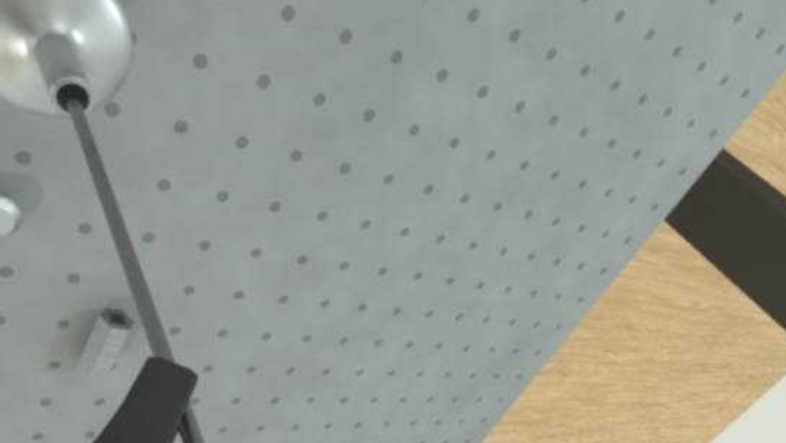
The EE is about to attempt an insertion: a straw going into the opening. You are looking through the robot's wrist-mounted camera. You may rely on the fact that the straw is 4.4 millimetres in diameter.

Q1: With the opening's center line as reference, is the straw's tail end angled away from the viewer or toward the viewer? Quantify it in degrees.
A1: Away, 2°

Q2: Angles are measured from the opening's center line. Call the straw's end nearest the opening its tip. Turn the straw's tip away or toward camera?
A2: away

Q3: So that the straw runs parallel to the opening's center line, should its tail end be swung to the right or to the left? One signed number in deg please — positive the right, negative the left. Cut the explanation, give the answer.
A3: +1
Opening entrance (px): (73,98)
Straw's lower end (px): (74,105)
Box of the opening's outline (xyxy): [56, 83, 89, 113]
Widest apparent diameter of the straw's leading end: 15 px
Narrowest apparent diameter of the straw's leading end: 13 px
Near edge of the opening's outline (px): (67,83)
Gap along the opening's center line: 1.6 mm
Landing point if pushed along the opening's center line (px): (73,103)
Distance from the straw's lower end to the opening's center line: 1.5 mm
